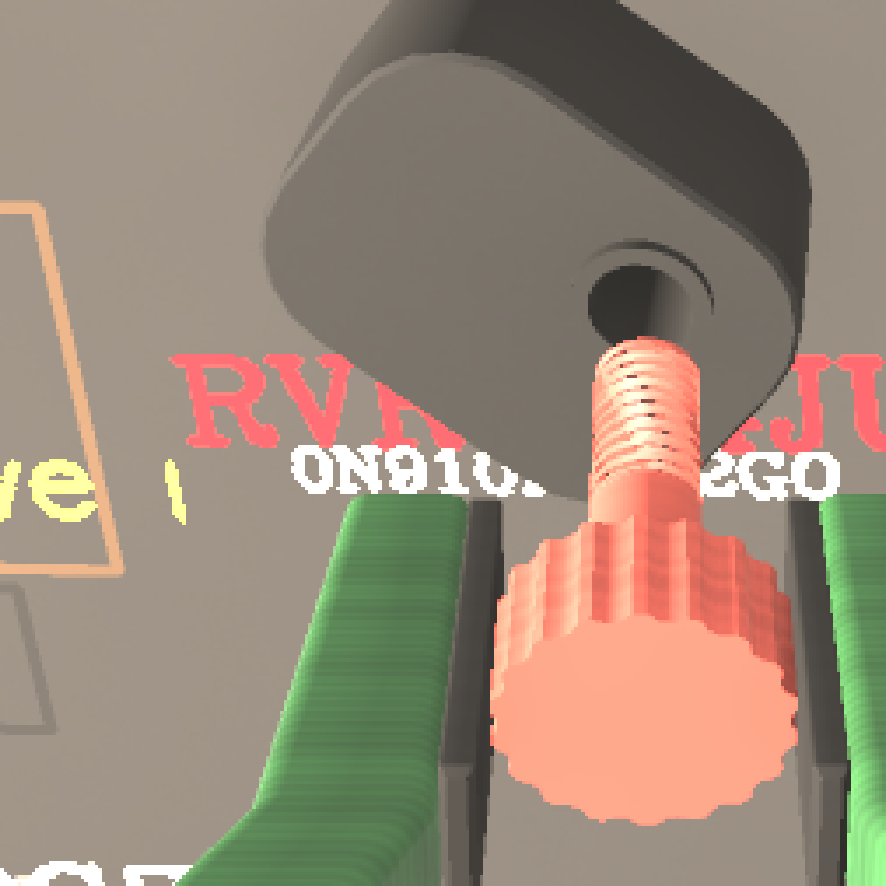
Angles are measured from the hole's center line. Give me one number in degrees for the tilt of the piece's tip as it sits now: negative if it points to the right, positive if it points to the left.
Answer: +8°
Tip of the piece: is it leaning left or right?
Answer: Left.
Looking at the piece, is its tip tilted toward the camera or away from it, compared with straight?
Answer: toward
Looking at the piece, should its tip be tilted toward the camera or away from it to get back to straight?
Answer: away
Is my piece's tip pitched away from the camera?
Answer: No.
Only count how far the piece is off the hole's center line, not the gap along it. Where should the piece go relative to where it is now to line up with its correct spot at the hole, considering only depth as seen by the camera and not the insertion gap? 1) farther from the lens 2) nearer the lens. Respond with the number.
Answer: 1
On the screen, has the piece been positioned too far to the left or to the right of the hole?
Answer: It has been positioned too far to the right.
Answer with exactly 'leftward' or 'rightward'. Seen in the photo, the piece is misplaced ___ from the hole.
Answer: rightward
